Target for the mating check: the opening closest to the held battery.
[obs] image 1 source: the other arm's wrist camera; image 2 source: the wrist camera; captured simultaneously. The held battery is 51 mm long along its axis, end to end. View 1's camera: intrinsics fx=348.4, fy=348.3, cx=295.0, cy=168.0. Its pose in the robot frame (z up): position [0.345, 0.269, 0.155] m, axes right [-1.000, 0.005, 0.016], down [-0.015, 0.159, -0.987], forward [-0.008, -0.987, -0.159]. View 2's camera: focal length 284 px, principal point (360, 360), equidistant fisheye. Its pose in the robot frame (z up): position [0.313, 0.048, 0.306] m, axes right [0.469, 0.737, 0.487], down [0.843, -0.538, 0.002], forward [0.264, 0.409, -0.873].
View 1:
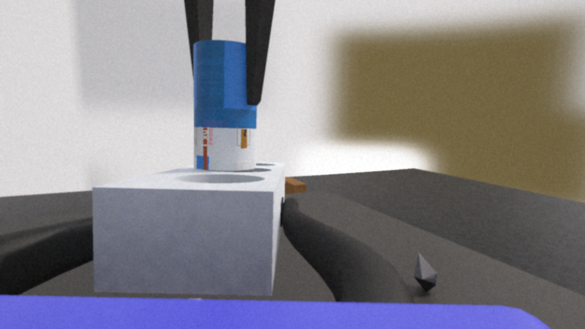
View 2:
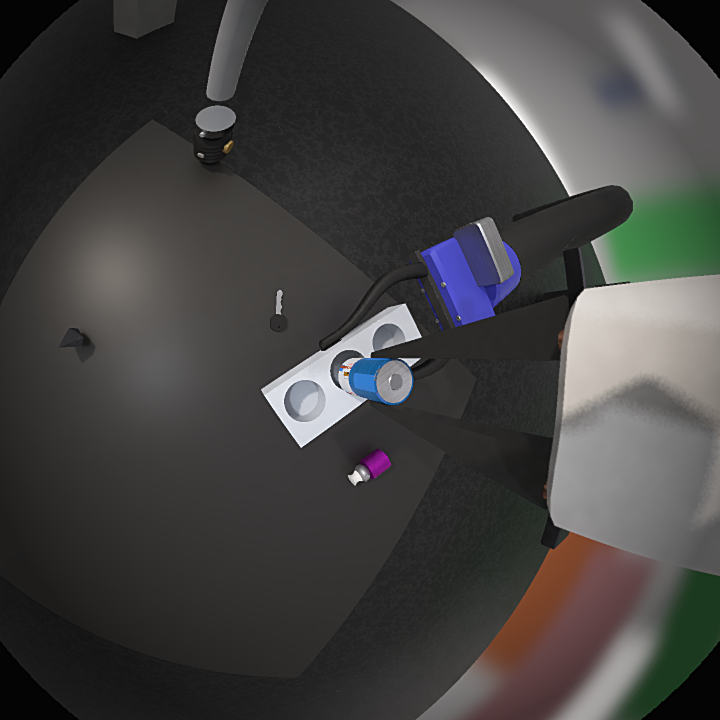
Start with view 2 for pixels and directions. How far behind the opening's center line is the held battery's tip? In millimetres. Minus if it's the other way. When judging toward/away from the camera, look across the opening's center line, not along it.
4.8

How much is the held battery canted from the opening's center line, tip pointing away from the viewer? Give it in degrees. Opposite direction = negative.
-2

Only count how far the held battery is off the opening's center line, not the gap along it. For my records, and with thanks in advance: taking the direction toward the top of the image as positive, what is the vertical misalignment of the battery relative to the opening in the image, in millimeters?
-3.2 mm

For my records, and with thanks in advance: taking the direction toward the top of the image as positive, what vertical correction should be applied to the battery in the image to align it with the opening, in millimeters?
+3.2 mm

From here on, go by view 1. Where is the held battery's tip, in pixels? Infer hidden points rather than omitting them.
(225, 167)

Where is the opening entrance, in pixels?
(238, 169)

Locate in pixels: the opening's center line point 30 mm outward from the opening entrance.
(239, 99)

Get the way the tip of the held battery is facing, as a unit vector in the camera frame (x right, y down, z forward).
[-0.03, 0.99, 0.12]

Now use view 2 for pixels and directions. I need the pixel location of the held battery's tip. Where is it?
(355, 376)

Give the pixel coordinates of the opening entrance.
(349, 370)

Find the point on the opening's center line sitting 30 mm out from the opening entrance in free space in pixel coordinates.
(368, 374)

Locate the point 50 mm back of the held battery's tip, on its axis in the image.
(395, 381)

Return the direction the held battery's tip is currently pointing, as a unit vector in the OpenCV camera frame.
[-0.45, -0.01, 0.89]

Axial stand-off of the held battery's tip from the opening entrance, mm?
0.7 mm

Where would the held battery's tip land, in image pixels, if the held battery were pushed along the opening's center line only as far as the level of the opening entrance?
(354, 376)

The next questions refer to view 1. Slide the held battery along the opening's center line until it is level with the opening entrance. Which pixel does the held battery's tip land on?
(225, 169)

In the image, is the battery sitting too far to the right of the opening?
No

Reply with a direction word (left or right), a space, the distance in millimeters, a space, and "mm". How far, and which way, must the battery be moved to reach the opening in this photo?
right 5.7 mm
